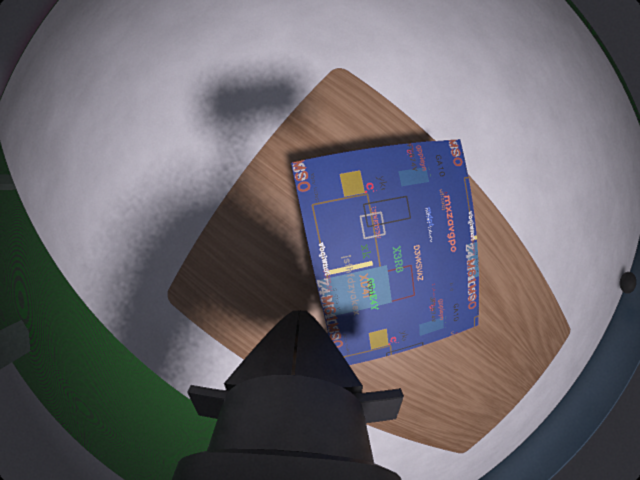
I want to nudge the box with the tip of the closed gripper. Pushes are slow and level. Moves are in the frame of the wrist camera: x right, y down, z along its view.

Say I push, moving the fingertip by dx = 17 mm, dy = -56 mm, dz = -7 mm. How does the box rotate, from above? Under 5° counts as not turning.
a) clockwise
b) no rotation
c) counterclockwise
a

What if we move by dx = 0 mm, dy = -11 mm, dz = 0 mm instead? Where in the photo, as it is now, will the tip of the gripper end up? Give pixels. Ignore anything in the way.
(300, 304)

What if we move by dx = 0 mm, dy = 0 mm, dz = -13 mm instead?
(298, 324)
